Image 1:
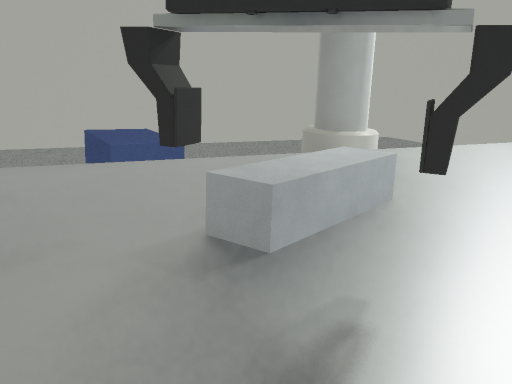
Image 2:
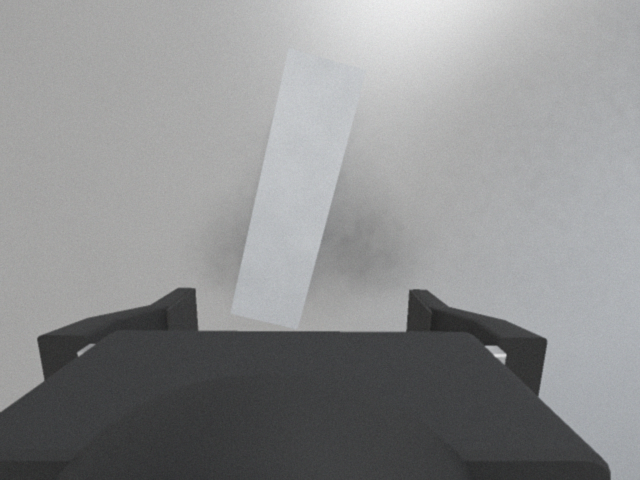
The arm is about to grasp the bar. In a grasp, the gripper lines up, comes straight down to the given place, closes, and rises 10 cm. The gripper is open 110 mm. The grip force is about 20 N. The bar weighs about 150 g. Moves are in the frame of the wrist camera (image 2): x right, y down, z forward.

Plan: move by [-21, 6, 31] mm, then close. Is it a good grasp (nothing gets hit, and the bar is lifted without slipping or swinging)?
Yes

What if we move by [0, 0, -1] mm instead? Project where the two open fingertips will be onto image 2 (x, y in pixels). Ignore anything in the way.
[196, 309] and [408, 311]
